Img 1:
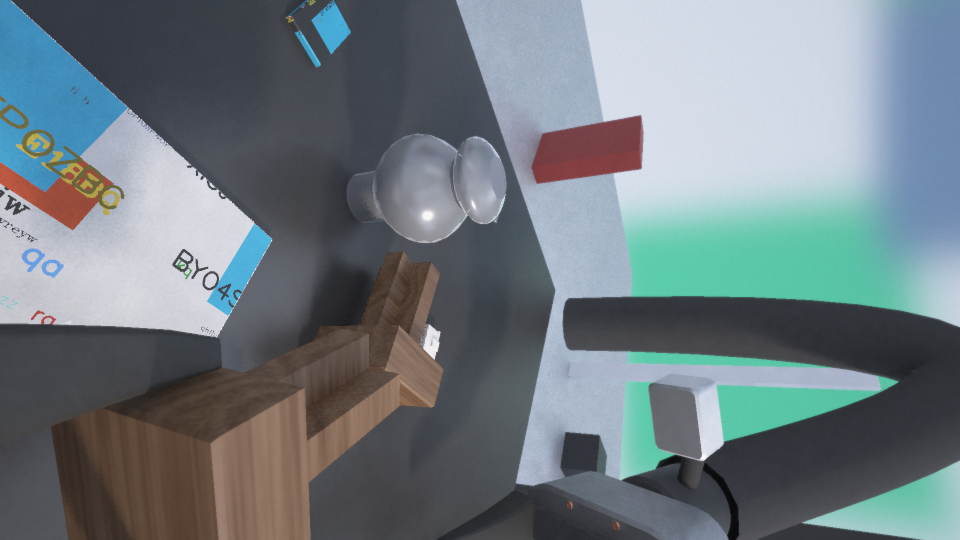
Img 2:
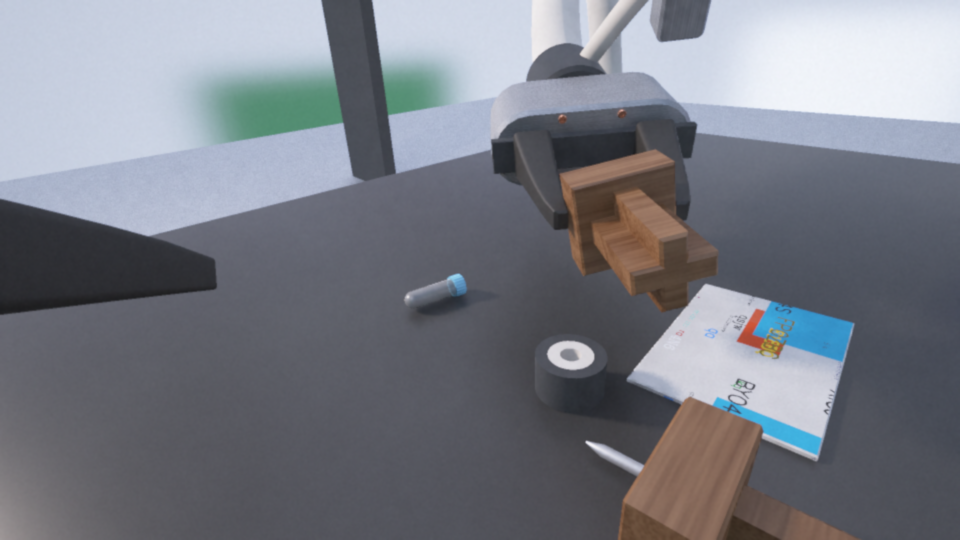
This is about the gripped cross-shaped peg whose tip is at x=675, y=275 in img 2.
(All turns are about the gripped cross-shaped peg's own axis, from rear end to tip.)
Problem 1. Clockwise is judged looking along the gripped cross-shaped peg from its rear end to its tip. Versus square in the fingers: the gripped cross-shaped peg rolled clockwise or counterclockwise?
clockwise
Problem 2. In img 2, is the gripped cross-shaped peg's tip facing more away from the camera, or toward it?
toward
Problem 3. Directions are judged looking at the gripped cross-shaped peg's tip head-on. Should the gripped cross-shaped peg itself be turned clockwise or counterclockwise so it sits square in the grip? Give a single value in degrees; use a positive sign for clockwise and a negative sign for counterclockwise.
8
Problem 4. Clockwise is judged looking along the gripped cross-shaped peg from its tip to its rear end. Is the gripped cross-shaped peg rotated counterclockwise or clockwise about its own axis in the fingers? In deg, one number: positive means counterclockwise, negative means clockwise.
8
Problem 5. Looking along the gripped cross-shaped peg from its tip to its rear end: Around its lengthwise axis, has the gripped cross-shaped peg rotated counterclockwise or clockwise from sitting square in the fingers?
counterclockwise
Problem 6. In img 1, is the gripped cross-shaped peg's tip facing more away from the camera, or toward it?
away
